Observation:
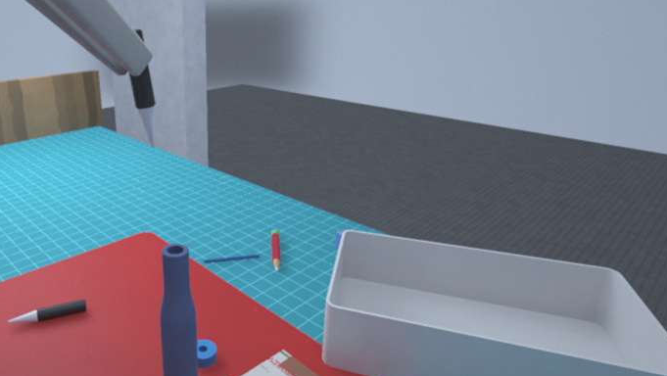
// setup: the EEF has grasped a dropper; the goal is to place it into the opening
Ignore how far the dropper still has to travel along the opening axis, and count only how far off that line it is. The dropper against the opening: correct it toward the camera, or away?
toward the camera
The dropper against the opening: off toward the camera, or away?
away
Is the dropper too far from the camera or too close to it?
Too far from the camera, by 3 mm.
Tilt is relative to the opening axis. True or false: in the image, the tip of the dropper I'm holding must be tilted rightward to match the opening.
False
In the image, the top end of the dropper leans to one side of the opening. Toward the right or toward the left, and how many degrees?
Toward the left, 7.4°
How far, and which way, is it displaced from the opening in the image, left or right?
11 mm left
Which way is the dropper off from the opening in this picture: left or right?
left
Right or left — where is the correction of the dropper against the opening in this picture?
Right
